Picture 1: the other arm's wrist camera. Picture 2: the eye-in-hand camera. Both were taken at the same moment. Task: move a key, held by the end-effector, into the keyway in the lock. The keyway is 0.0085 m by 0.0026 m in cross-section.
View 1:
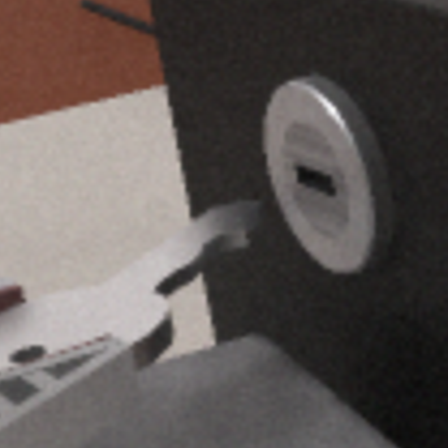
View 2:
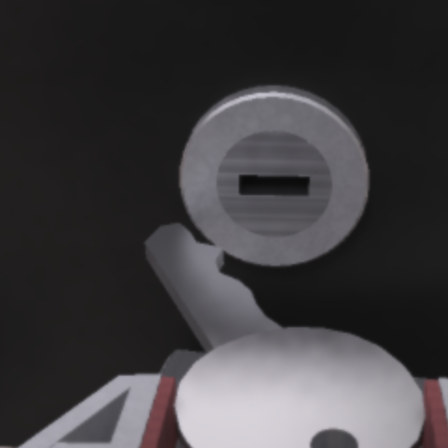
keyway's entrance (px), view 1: (315, 179)
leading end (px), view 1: (256, 208)
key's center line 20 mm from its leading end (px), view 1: (158, 277)
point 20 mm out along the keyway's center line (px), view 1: (159, 230)
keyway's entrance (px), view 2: (274, 185)
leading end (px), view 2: (170, 232)
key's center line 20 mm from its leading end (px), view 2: (231, 316)
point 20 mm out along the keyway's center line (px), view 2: (265, 263)
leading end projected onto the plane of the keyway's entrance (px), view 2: (172, 226)
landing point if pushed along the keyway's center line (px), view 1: (268, 204)
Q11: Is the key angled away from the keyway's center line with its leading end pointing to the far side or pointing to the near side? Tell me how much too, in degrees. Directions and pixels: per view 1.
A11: 24° to the far side
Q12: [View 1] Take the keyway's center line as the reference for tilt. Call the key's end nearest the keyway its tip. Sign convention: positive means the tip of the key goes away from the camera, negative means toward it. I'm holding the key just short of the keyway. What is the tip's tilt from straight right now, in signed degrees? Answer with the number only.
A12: 24
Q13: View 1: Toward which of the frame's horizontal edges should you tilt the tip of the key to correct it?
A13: Toward the bottom edge
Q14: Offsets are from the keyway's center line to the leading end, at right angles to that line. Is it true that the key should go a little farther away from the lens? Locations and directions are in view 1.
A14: No
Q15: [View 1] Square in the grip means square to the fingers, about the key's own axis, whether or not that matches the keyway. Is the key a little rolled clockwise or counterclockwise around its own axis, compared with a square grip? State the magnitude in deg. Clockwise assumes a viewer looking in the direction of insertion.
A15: 1° clockwise
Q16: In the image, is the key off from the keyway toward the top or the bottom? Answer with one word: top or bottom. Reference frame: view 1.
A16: bottom
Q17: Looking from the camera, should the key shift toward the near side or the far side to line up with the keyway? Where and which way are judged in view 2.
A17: Near side
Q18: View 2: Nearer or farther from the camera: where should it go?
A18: nearer
